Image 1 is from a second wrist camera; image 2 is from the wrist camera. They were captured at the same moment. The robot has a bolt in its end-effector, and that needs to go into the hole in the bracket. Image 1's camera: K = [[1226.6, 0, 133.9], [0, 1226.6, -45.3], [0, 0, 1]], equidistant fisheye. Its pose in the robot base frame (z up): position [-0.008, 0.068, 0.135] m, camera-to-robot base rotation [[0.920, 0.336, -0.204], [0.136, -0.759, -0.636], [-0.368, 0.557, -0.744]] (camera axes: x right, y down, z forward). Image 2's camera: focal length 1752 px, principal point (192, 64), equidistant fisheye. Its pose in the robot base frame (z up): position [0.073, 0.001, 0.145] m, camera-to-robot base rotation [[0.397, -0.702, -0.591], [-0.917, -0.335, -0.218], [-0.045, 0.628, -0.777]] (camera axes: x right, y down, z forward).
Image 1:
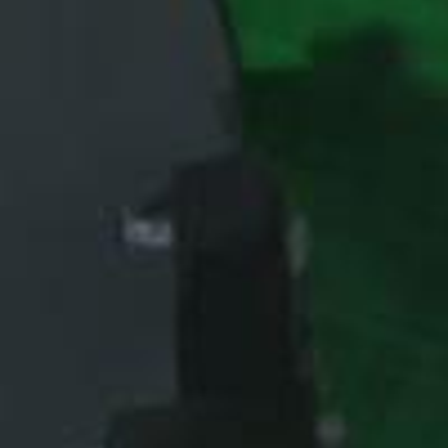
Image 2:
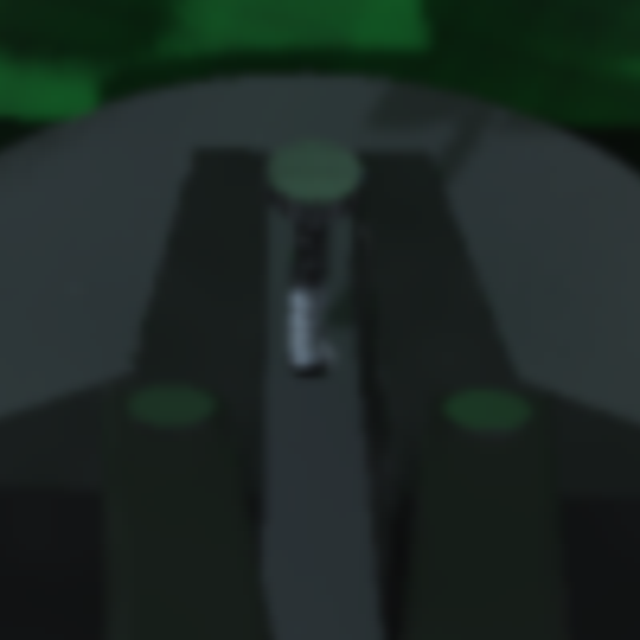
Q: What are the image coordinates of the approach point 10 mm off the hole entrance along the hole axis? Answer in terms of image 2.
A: (314, 278)
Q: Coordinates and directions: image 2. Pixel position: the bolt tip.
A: (306, 354)
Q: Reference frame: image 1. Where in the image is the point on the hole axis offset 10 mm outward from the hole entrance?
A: (200, 235)
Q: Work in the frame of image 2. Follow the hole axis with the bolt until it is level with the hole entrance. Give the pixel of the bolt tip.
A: (306, 367)
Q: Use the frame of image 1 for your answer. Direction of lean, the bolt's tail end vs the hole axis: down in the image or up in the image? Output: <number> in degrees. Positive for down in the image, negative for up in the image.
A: -1
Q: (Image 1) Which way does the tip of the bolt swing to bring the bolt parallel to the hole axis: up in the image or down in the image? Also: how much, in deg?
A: Up, 1°
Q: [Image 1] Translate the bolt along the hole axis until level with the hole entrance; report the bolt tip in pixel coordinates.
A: (120, 231)
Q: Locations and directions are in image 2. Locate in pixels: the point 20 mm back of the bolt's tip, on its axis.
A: (314, 176)
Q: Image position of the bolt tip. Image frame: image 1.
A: (133, 232)
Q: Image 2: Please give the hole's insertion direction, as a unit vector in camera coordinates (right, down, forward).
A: [0.02, 0.78, 0.63]
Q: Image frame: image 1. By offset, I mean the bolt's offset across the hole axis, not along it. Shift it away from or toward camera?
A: Away
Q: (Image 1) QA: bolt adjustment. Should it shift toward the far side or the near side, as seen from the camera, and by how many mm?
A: Far side, 1.0 mm
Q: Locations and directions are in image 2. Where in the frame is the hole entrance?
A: (311, 359)
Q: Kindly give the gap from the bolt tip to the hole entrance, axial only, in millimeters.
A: 1.7 mm
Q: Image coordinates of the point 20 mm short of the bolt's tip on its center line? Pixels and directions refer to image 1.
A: (293, 244)
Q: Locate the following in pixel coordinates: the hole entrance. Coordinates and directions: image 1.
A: (124, 228)
